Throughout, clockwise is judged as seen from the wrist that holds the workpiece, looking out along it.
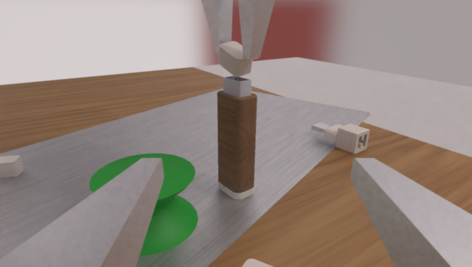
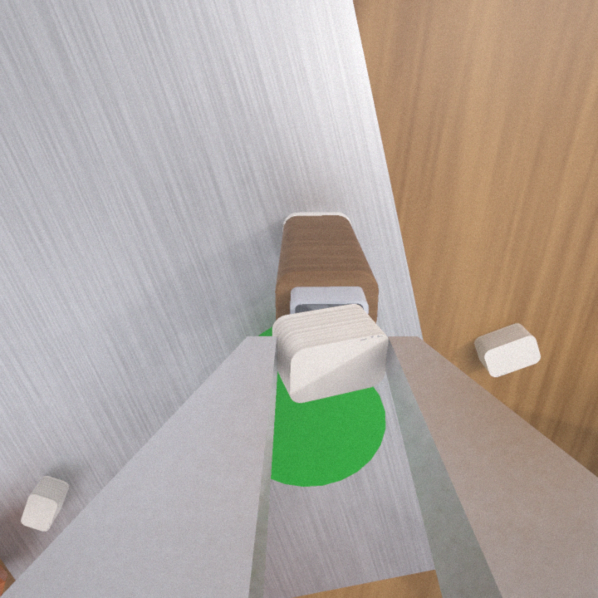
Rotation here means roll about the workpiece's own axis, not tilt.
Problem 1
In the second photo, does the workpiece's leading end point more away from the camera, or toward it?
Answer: away

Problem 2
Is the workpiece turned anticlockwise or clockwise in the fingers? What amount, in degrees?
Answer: 2 degrees clockwise
